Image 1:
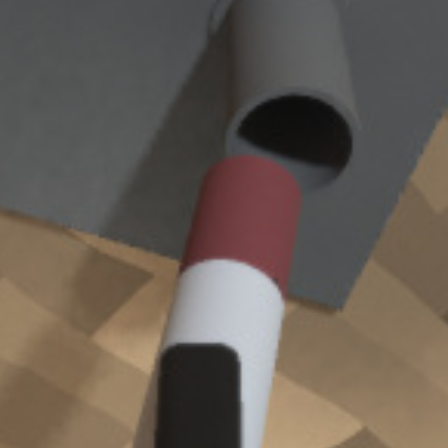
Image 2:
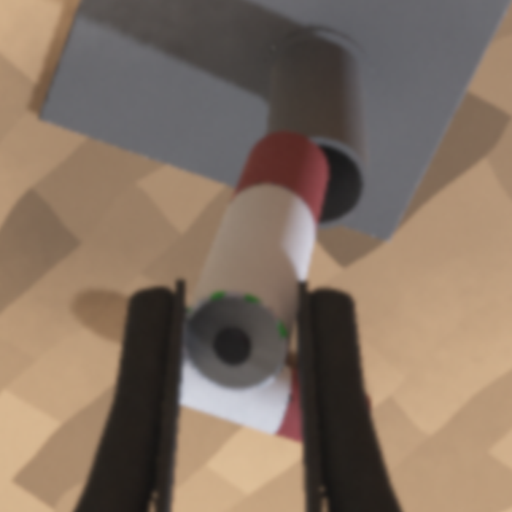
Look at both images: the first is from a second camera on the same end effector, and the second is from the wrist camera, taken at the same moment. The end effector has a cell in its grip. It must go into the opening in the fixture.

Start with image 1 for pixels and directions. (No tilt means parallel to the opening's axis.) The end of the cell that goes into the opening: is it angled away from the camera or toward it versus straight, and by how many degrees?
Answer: Toward the camera, 5.5°
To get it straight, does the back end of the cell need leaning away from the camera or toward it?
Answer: Toward the camera
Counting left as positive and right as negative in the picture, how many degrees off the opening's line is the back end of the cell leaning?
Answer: 10.2°
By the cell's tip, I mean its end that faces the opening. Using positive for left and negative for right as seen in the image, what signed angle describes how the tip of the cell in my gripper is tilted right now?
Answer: -10.2°
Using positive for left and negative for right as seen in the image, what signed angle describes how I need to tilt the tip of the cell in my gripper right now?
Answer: 10.2°
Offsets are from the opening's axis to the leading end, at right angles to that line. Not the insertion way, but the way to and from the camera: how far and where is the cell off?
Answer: 4.6 mm too far from the camera
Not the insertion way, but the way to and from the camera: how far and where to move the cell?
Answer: 4.6 mm closer to the camera
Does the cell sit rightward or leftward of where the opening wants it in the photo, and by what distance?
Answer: Leftward, 6.4 mm
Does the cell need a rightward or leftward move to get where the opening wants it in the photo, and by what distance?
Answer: Rightward, 6.4 mm
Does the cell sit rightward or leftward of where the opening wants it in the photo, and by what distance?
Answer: Leftward, 6.4 mm
